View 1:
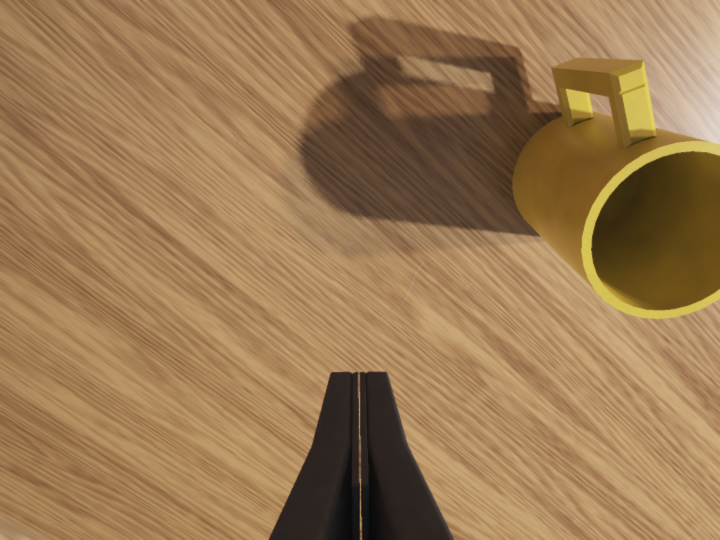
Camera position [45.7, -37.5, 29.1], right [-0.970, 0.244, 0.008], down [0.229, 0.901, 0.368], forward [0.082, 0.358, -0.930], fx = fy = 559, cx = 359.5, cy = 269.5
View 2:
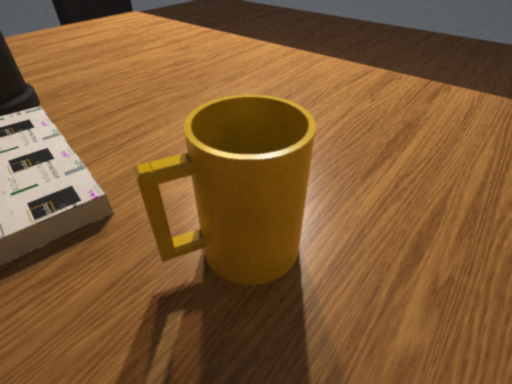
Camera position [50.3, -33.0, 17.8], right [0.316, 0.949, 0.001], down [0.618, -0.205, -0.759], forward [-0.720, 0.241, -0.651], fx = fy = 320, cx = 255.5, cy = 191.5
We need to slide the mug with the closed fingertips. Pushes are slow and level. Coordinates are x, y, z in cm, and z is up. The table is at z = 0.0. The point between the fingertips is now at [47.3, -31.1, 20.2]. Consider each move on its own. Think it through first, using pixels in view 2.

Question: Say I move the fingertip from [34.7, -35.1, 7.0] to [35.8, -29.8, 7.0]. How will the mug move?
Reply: Center of mass: [241, 202]
Path: [130, 173] to [228, 166]
Looking along the push, its line passes 0.1 cm left of the center of mass.
That leaves almost no lever to turn it.
Answer: It slides along with almost no turn.

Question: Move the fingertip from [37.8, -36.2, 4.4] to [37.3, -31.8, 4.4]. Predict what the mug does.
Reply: Center of mass: [241, 202]
Path: [124, 250] to [204, 225]
Looking along the push, its line passes 1.0 cm right of the center of mass.
The fingertip meets that side 51° from head-on, so it slides along it, and the force ends up near the center of mass.
Answer: It slides along with almost no turn.
